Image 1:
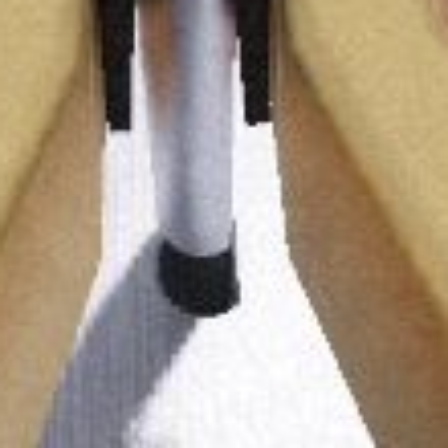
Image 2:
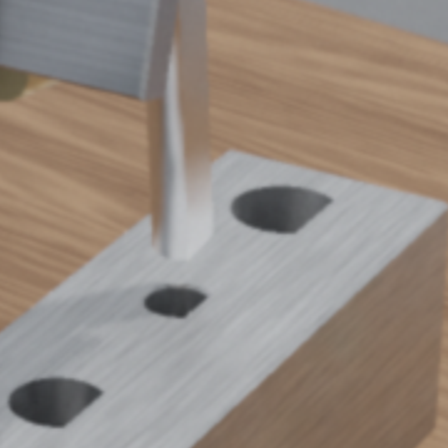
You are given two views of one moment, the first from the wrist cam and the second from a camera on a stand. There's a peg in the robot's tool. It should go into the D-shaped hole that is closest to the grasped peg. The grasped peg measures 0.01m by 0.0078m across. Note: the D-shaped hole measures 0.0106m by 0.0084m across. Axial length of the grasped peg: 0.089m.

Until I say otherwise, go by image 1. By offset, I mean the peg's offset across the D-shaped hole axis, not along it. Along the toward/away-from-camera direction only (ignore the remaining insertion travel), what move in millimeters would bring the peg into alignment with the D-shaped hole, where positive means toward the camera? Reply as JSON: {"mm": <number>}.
{"mm": 1.9}
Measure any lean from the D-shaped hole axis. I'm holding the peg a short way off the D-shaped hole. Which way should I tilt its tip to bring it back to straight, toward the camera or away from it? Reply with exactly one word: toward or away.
toward
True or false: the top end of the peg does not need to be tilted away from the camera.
False
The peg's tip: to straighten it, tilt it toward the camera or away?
Toward, by 6°.
